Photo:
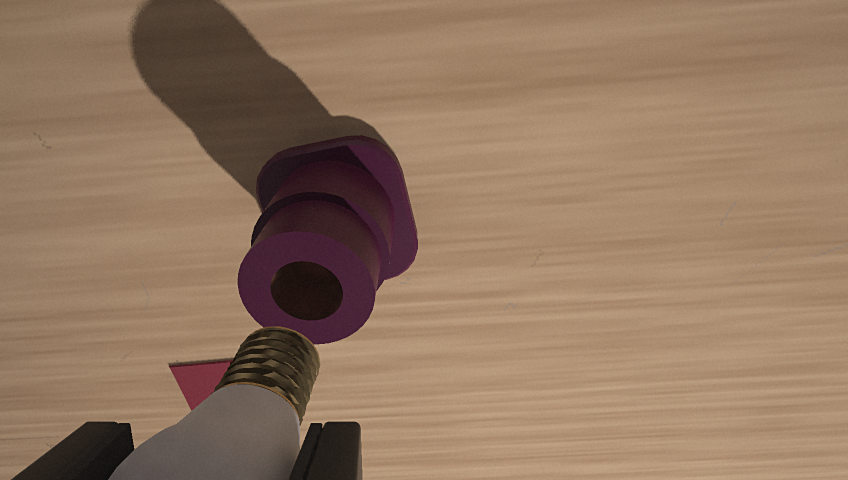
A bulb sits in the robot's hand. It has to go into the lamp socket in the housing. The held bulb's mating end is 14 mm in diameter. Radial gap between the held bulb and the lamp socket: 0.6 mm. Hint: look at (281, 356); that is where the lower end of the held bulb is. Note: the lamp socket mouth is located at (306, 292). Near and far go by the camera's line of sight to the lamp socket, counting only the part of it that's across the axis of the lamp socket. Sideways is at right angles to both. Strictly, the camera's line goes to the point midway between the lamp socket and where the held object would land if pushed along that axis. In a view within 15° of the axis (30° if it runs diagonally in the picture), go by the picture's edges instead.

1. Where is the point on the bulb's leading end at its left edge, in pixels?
(243, 343)
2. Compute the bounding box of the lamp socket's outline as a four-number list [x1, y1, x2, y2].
[270, 261, 342, 320]
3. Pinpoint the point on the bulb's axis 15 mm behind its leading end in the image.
(249, 425)
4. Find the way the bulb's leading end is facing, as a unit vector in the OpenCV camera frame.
[0.04, -0.46, 0.89]
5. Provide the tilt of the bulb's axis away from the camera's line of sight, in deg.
44 degrees
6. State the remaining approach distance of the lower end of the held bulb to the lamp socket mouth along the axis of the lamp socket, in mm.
20.4 mm
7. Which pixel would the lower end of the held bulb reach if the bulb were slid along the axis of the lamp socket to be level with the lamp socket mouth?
(307, 289)
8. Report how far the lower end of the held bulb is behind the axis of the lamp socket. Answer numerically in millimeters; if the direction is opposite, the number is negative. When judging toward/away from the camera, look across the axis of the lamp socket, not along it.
-0.8
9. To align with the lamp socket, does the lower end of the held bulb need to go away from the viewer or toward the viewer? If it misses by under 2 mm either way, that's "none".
none
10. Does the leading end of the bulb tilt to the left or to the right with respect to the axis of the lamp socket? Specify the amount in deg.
Right, 3 degrees
